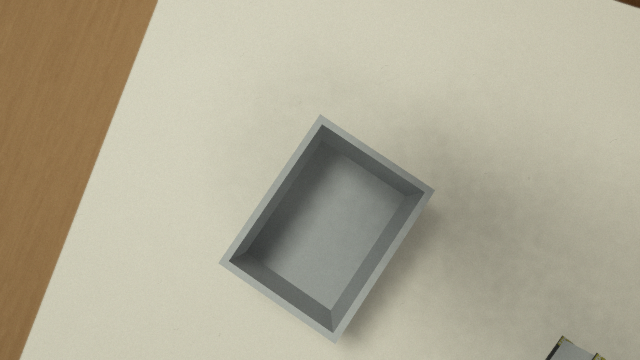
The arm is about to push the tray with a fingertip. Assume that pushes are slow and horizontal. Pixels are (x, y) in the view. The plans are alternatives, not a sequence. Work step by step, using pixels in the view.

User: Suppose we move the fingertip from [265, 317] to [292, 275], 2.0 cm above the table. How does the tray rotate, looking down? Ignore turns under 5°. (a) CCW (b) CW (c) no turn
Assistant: Center of mass: [326, 224]
The line of the push goes through the center of mass.
That leaves almost no lever to turn it.
Answer: c

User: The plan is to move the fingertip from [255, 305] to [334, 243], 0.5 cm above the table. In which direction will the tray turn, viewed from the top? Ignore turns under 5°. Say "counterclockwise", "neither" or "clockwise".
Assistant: Center of mass: [326, 224]
Looking along the push, its line passes 1.3 cm right of the center of mass.
Pushing on the right turns it counterclockwise.
Answer: counterclockwise

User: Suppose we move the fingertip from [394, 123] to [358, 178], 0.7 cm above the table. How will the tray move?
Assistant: Center of mass: [326, 224]
Looking along the push, its line passes 0.1 cm left of the center of mass.
That leaves almost no lever to turn it.
Answer: It slides along with almost no turn.

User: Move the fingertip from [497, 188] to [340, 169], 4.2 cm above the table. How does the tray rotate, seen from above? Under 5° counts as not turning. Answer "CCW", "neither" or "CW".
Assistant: Center of mass: [326, 224]
Looking along the push, its line passes 3.2 cm right of the center of mass.
Pushing on the right turns it counterclockwise.
Answer: CCW

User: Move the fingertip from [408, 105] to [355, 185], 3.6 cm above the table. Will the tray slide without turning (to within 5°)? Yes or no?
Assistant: Center of mass: [326, 224]
Looking along the push, its line passes 0.1 cm left of the center of mass.
That leaves almost no lever to turn it.
Answer: Yes
